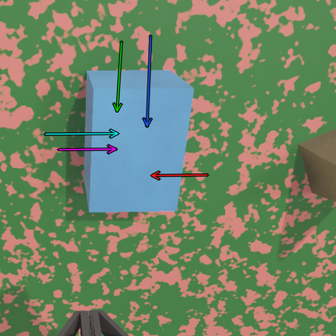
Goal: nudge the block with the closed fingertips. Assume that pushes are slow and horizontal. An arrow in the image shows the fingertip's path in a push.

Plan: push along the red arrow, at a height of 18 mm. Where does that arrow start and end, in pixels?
From (207, 175) to (151, 175)

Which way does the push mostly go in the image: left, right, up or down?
left

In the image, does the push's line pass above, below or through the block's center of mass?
Below it

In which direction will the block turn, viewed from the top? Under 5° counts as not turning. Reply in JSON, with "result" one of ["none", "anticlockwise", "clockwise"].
{"result": "clockwise"}
